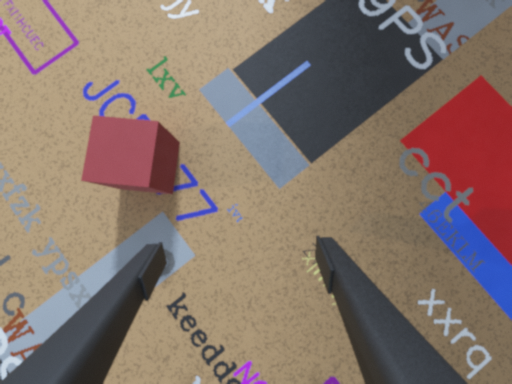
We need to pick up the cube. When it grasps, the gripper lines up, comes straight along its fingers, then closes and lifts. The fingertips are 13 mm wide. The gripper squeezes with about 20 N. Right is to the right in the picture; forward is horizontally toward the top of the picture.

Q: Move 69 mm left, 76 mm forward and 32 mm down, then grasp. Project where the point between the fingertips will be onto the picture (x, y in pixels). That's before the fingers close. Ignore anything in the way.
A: (138, 124)

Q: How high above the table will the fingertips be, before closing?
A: 26 mm

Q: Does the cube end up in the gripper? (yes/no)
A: yes
